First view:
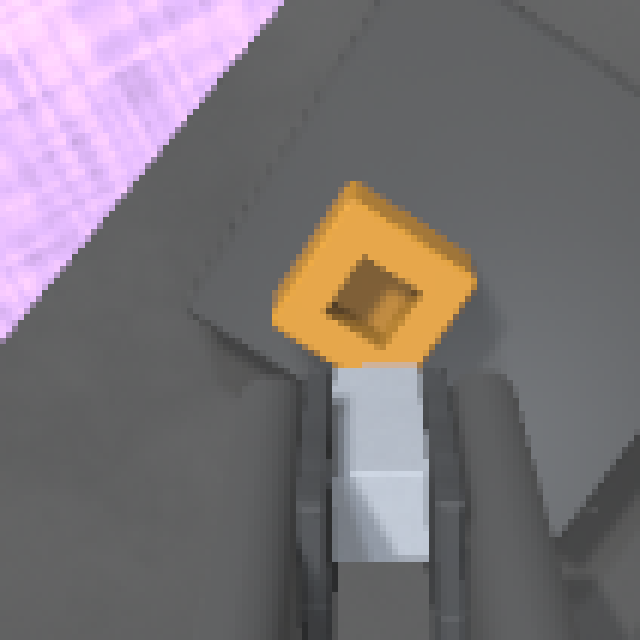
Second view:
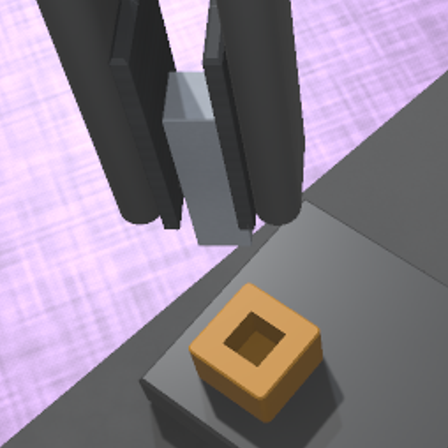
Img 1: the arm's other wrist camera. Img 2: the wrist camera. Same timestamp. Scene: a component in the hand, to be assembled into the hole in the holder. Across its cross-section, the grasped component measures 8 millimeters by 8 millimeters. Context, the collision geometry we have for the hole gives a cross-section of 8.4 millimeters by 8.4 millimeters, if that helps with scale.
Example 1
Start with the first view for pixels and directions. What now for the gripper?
Turn the component 35° clockwise, as seen from its tail end. Then guide it straight in.
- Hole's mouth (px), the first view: [373, 303]
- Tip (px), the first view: [377, 405]
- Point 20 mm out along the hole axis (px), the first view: [374, 353]
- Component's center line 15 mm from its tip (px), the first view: [378, 459]
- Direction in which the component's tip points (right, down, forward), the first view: [0.03, -0.35, 0.94]
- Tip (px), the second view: [227, 224]
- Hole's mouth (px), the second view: [254, 338]
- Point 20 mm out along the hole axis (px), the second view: [240, 283]
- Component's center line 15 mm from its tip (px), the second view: [212, 163]
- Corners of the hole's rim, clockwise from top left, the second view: [251, 310], [286, 334], [257, 367], [222, 343]
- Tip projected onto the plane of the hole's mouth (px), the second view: [254, 338]
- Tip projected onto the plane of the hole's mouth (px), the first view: [373, 302]
